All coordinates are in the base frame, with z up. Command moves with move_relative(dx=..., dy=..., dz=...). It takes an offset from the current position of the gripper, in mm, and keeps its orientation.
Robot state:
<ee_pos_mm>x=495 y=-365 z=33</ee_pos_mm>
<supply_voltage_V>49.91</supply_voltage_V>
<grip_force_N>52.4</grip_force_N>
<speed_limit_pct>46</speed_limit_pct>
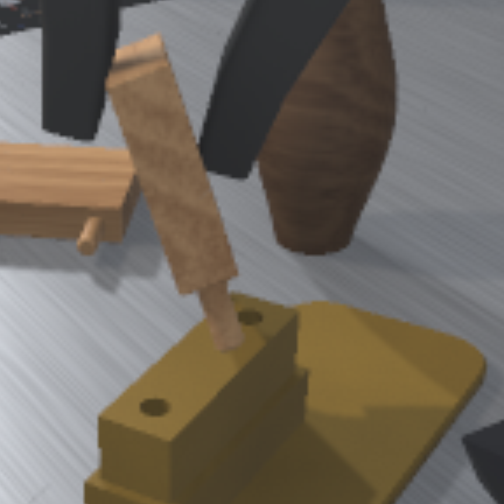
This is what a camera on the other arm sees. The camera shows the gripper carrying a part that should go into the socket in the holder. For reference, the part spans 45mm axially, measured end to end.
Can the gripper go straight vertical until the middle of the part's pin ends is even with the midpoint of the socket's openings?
move_relative(dx=0, dy=0, dz=-5)
